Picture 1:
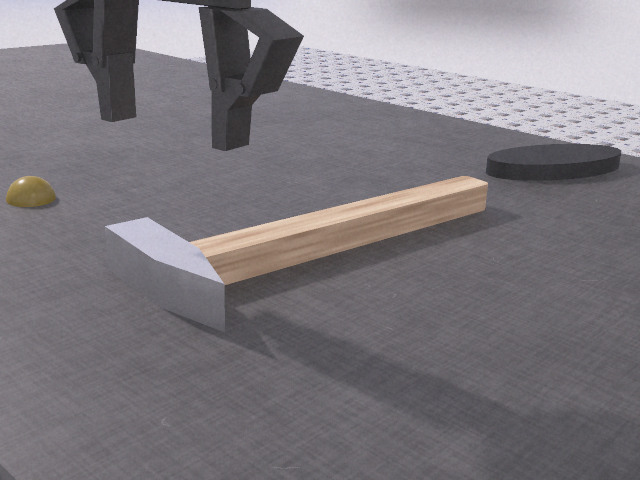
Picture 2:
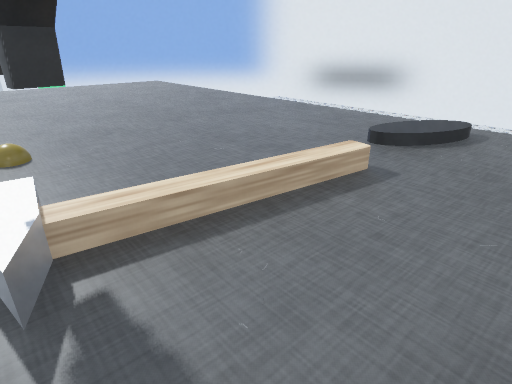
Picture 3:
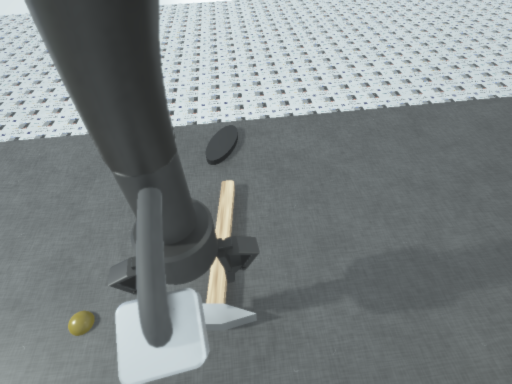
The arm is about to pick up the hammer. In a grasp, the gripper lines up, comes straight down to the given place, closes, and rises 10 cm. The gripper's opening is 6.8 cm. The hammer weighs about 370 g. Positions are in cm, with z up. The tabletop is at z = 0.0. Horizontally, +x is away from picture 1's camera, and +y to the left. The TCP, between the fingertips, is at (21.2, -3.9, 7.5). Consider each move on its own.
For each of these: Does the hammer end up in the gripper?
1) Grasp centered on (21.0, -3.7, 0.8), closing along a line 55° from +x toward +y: Yes.
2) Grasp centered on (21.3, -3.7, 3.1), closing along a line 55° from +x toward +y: No.
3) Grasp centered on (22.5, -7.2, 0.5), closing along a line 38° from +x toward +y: Yes.
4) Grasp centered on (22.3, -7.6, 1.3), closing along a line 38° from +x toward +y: Yes.
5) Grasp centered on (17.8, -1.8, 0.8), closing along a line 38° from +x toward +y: No.
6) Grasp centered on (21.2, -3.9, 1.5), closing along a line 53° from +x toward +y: Yes.
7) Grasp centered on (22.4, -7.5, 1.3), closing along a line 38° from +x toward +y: Yes.
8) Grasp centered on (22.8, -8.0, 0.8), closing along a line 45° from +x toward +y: Yes.
